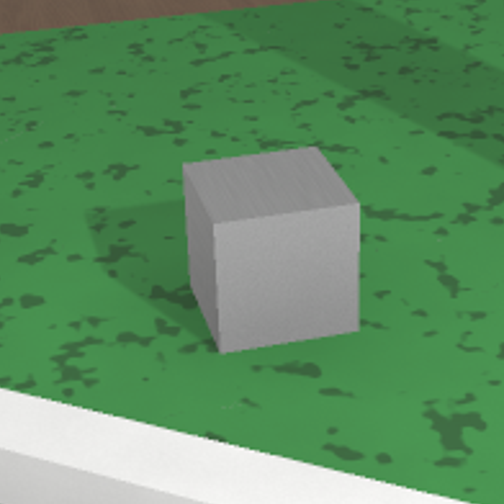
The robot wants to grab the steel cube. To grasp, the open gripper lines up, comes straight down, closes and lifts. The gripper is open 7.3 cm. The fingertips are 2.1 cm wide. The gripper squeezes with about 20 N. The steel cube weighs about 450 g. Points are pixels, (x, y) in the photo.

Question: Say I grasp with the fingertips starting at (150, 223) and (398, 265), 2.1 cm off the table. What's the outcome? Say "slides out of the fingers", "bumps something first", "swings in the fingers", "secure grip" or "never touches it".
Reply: secure grip
